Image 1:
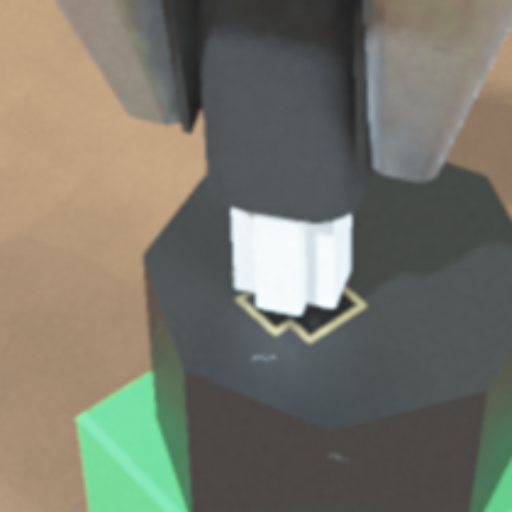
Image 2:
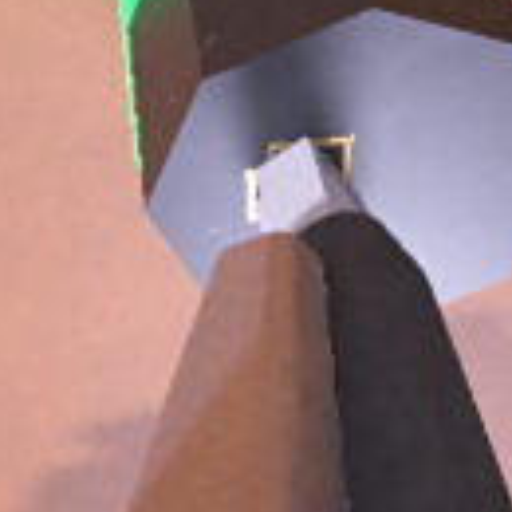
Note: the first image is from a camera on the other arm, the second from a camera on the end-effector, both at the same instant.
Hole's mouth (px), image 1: (298, 289)
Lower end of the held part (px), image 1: (293, 280)
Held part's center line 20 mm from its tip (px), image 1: (290, 142)
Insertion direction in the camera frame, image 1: [0.01, 0.70, 0.71]
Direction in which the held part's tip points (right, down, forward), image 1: [0.03, 0.76, 0.65]
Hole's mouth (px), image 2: (309, 189)
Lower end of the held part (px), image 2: (310, 186)
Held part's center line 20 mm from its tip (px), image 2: (350, 316)
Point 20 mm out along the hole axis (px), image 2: (340, 332)
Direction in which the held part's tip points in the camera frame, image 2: [-0.21, -0.61, 0.76]
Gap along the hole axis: 0.7 mm
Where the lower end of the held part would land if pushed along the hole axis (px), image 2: (309, 182)
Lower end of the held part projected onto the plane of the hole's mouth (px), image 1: (293, 284)
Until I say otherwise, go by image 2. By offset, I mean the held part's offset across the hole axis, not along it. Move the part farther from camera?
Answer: Yes
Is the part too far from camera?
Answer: No
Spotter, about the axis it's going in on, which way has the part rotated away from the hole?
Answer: Counterclockwise
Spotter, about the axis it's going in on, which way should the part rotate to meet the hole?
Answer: Clockwise
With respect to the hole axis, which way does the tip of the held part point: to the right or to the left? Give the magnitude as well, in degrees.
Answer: 3 degrees left
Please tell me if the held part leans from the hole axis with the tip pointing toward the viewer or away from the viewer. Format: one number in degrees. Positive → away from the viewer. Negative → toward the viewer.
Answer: +5
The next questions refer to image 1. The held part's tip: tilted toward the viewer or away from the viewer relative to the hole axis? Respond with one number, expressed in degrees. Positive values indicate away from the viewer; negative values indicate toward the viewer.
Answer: -5
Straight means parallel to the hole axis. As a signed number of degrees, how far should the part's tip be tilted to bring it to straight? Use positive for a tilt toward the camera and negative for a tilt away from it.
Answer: -5°
